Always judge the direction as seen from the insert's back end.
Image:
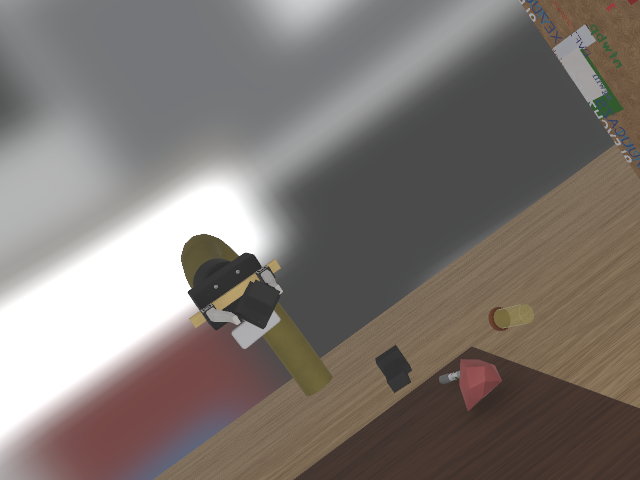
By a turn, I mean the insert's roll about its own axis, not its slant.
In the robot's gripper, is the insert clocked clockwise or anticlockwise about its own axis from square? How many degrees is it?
Clockwise, 28°

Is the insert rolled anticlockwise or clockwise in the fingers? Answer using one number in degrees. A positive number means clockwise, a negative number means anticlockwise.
28
